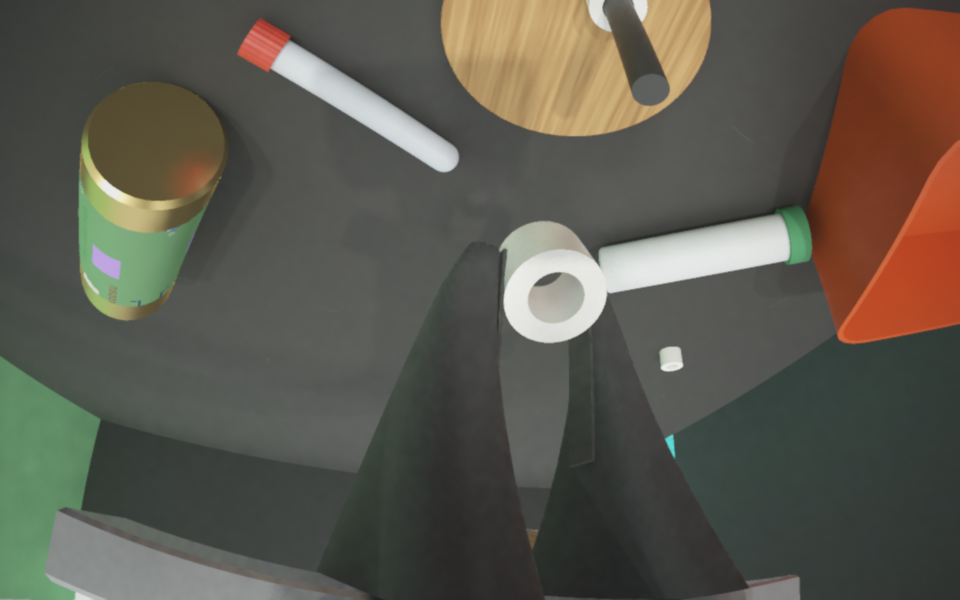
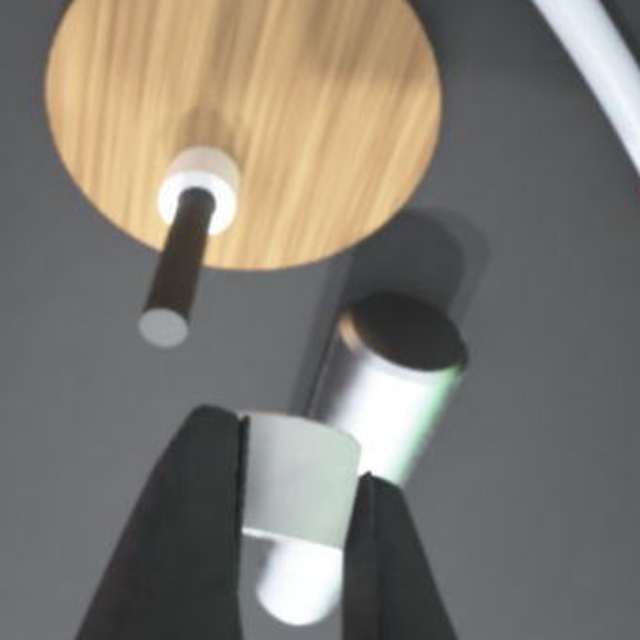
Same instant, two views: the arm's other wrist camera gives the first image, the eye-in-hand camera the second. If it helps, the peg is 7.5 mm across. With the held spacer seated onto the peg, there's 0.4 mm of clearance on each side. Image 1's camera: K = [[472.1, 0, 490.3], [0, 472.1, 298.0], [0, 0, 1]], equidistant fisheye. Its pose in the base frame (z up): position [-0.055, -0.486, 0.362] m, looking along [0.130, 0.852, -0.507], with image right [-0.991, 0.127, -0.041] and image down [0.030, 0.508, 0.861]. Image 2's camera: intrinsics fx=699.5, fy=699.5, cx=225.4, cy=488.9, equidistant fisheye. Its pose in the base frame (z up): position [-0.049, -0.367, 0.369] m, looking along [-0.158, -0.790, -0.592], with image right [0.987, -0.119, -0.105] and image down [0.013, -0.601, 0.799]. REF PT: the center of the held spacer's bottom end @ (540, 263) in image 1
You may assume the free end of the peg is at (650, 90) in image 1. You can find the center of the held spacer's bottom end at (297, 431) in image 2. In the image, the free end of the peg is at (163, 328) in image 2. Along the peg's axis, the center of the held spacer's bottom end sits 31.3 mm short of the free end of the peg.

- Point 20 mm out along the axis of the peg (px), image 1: (674, 161)
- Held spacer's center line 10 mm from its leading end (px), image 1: (554, 293)
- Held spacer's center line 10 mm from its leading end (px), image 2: (277, 522)
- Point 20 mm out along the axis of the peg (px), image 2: (138, 424)
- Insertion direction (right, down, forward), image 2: [0.10, -0.80, 0.59]
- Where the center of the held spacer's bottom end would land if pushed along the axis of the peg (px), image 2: (305, 263)
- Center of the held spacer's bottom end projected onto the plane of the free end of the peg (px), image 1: (536, 137)

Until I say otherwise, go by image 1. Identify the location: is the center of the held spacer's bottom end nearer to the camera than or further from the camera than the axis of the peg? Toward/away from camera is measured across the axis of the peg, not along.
Further

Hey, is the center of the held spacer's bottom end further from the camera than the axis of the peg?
Yes

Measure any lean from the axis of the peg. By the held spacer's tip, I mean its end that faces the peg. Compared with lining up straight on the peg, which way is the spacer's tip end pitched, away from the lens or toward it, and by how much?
Away from the lens, 28°

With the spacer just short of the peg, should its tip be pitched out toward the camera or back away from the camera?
Out toward the camera

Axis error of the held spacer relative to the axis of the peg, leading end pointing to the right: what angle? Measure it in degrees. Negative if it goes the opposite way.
-16

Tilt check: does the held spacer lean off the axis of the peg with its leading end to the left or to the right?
Left

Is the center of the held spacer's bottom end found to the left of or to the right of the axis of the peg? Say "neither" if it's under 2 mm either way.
Left

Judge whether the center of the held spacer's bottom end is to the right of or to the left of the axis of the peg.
Left
